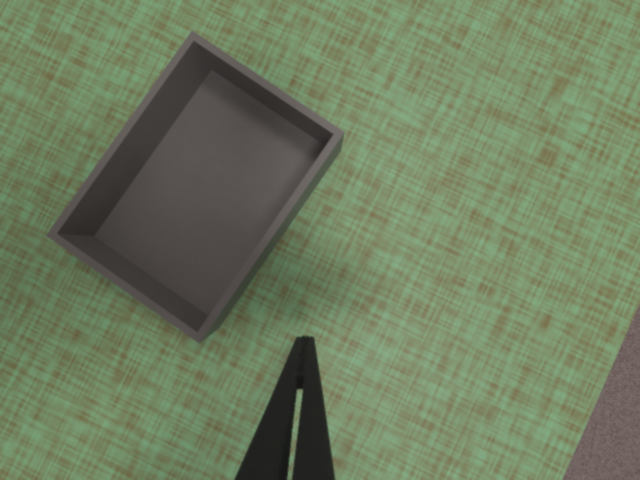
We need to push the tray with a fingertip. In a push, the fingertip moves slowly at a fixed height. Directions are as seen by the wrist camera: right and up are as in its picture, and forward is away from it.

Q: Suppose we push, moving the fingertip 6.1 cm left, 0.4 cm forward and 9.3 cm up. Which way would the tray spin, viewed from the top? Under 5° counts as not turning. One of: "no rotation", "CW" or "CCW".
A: no rotation

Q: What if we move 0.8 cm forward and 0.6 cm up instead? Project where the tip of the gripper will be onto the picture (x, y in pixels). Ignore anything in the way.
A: (306, 325)

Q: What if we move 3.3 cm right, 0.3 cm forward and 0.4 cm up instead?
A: (368, 331)
